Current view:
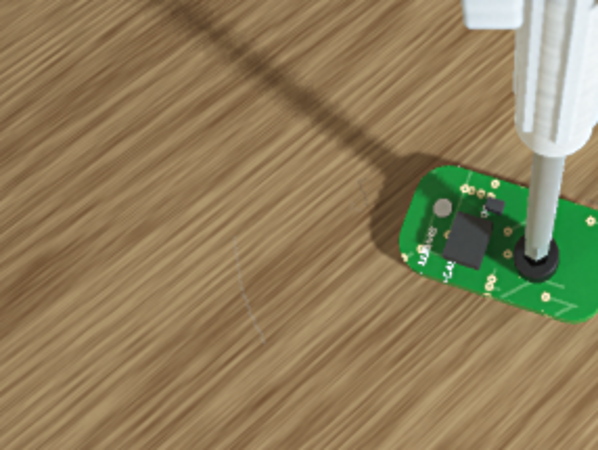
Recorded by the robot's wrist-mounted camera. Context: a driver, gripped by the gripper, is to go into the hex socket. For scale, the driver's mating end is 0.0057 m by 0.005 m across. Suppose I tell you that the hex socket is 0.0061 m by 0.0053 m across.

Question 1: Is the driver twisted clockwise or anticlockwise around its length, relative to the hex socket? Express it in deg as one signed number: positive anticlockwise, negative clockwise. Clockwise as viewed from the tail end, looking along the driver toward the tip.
+17
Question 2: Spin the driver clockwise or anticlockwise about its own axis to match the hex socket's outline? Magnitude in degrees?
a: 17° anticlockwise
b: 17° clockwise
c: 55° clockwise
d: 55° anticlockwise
b
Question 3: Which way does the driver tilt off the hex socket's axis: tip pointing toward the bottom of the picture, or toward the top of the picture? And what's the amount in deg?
5° down
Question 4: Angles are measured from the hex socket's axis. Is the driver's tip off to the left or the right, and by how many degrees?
The left, 3°
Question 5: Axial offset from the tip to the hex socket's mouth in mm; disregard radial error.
Unclear from nearly end-on: probably 0 to 17 mm. A look from the side would help.
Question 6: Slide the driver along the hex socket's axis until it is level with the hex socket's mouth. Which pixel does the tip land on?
[536, 251]
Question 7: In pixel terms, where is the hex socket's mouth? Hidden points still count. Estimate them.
[536, 253]
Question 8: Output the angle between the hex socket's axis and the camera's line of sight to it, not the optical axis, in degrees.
11
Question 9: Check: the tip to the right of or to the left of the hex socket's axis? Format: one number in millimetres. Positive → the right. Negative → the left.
+0.1
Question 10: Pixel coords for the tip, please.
[536, 248]
